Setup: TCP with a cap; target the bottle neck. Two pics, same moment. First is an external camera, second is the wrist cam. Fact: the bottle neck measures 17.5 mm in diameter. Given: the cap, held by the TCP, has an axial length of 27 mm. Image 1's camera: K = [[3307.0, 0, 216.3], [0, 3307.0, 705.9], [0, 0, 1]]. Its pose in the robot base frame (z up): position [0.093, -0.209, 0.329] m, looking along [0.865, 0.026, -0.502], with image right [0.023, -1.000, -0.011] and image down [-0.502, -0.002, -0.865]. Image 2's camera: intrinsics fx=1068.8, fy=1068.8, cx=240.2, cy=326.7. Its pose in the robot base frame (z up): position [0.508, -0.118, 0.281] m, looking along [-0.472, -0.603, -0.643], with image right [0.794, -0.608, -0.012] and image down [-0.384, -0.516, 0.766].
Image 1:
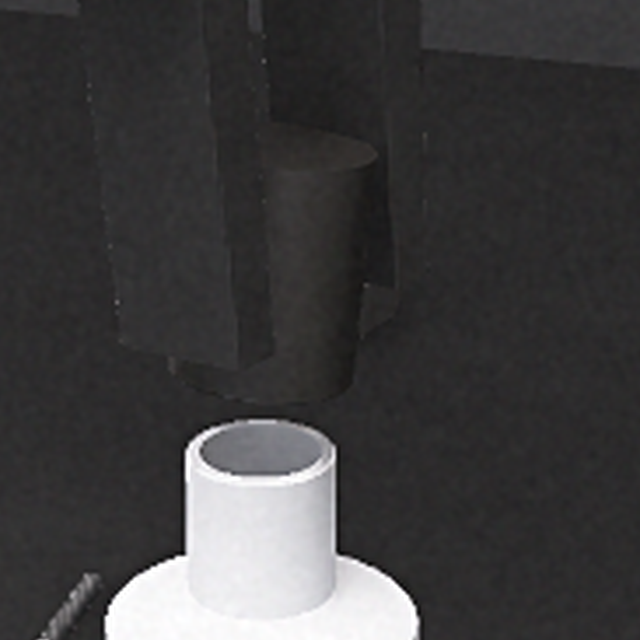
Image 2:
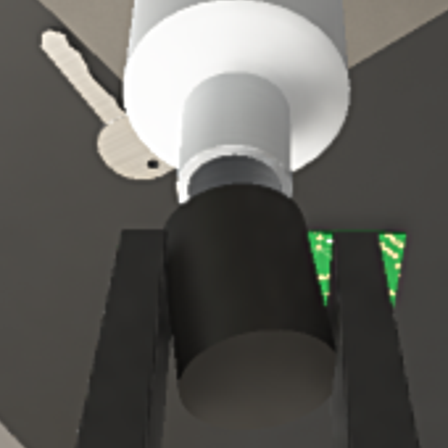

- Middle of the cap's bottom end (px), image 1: [260, 374]
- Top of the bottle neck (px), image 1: [261, 450]
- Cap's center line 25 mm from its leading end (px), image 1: [280, 160]
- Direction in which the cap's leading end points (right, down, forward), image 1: [-0.08, 0.91, 0.40]
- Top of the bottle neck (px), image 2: [234, 191]
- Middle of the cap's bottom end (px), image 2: [233, 236]
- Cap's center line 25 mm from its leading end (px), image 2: [258, 372]
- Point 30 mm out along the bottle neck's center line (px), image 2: [231, 345]
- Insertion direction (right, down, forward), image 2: [0.01, -0.77, 0.64]
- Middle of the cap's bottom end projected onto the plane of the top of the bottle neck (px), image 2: [234, 190]
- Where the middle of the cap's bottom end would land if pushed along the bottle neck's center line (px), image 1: [260, 450]
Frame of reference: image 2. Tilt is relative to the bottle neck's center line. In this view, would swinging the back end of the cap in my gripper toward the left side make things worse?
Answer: No
